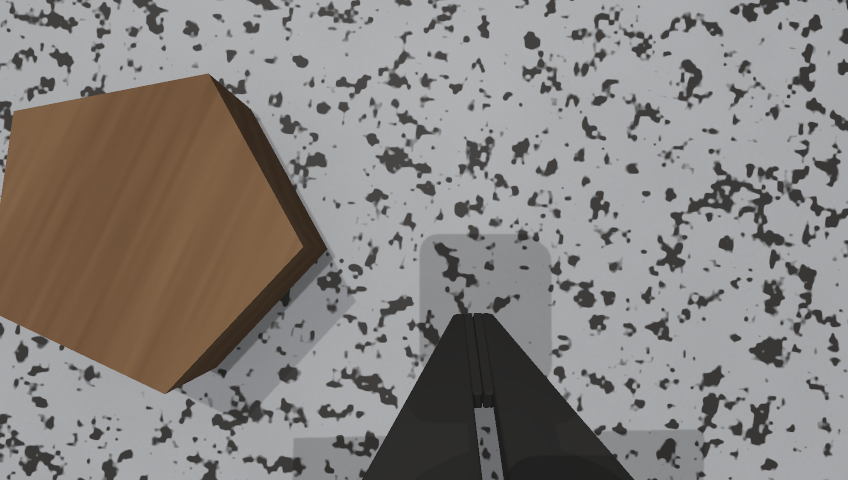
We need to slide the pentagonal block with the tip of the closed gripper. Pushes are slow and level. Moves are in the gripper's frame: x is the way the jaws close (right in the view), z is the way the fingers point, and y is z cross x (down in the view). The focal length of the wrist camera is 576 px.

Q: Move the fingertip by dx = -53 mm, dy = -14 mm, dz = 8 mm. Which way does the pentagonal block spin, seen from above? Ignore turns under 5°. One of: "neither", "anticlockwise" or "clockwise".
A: neither

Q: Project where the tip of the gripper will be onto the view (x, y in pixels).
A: (238, 254)

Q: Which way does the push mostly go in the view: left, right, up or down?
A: left

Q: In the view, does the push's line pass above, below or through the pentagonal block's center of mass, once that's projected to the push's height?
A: Through it
